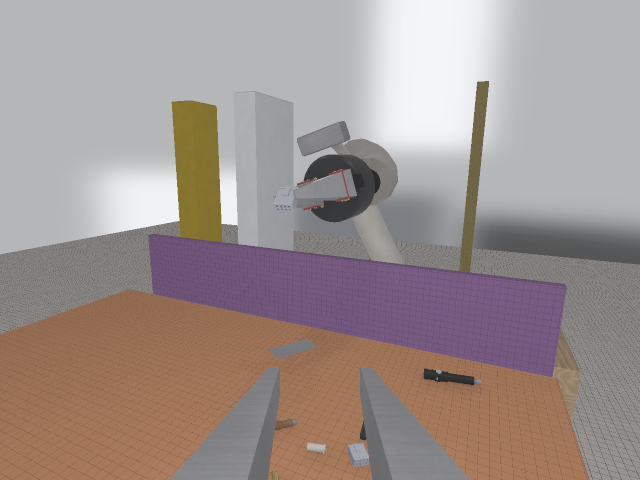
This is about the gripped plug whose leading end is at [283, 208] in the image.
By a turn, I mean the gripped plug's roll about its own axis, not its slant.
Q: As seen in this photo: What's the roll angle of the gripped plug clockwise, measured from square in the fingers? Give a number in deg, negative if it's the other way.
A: 20

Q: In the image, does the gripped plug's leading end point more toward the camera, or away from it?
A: Toward
